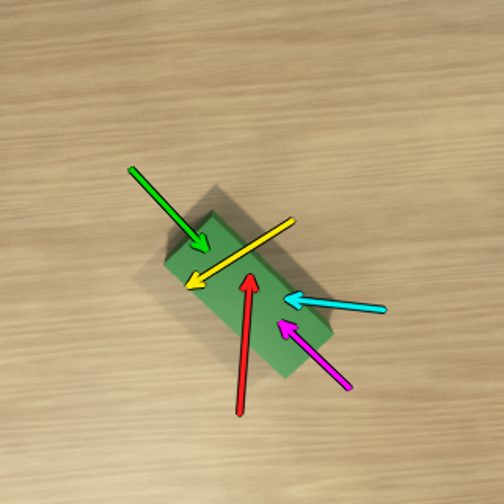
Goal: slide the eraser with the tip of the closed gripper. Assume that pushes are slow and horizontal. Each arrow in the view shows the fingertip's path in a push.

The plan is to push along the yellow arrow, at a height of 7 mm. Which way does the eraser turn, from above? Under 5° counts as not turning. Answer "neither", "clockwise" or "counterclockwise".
counterclockwise
